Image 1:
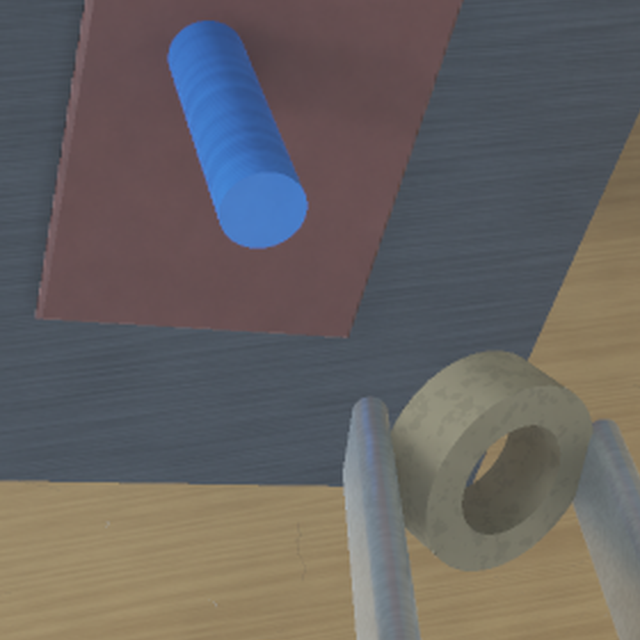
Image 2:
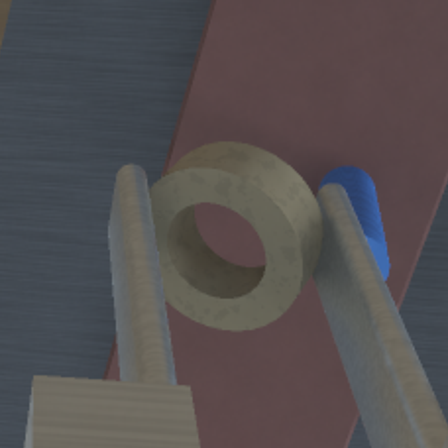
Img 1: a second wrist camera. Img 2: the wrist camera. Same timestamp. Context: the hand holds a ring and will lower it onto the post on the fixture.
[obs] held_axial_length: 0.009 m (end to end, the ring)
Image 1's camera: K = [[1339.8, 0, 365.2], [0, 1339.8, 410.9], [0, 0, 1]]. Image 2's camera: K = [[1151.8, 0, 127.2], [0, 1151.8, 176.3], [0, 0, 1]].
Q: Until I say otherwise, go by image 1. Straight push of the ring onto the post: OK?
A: Not yet. Swing the ring's back end 21° left and 2° to the far side, pivoting on its leading end. Shift the ring 11 mm left and 21 mm to the near side. Then slide it straight on.
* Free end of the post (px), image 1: (263, 211)
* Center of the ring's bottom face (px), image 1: (463, 442)
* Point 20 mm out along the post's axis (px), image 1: (301, 315)
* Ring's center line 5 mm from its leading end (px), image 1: (490, 463)
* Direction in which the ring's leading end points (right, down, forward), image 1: [-0.56, -0.46, 0.69]
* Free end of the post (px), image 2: (355, 266)
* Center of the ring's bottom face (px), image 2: (241, 221)
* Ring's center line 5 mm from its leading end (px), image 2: (227, 238)
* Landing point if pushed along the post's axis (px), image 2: (250, 164)
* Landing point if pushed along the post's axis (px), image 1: (397, 298)
